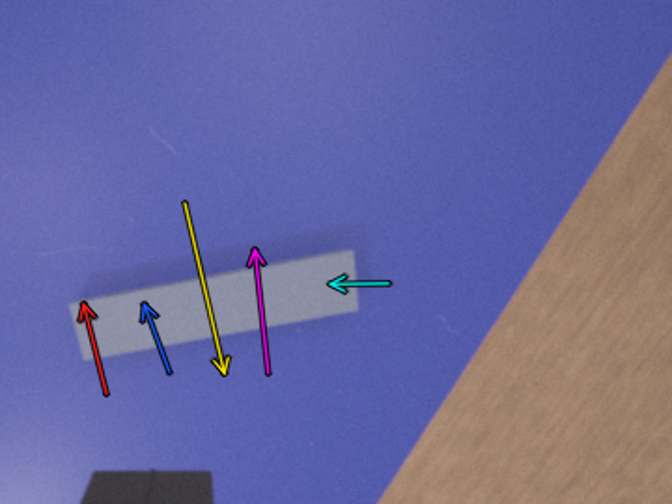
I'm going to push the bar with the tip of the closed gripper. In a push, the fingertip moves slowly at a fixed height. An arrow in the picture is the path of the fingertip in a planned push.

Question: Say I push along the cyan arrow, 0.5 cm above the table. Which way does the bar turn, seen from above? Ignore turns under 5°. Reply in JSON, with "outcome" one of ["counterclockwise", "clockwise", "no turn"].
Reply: {"outcome": "no turn"}
